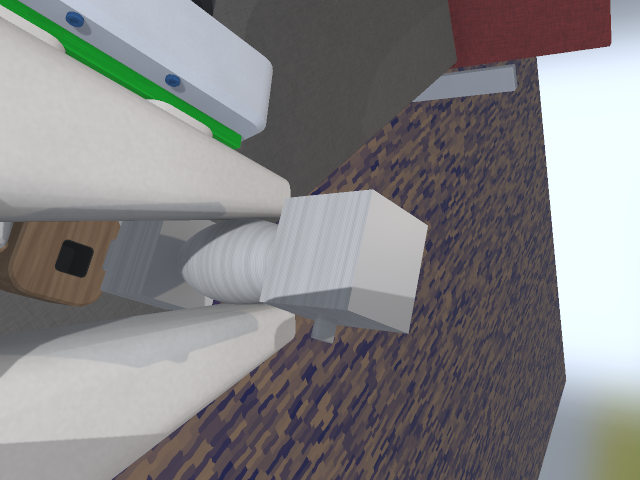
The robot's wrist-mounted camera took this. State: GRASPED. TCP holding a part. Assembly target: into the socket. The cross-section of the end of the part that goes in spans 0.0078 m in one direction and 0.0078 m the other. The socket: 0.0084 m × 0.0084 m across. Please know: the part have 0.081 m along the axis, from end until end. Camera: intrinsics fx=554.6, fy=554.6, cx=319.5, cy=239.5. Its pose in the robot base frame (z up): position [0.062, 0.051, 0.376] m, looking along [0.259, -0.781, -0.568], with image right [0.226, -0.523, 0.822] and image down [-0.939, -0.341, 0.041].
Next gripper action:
It's lined up and straight, so guide it straight in.
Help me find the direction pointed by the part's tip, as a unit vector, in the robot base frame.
[0.00, -0.17, -0.99]
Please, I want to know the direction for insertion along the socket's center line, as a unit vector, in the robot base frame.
[0.00, -0.17, -0.99]
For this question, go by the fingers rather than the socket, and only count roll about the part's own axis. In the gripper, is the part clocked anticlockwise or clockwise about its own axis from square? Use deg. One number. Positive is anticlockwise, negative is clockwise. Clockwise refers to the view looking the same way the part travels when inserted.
-21.1
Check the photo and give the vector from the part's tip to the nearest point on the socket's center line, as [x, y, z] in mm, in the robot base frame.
[-0.1, 0.1, 0.0]
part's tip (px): [120, 259]
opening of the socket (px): [74, 258]
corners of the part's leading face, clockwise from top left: [110, 238], [139, 248], [130, 279], [100, 269]
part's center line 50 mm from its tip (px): [252, 261]
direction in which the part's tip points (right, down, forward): [-0.72, 0.02, 0.69]
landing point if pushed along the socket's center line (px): [75, 258]
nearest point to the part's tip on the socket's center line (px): [119, 259]
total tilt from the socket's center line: 0.2 degrees
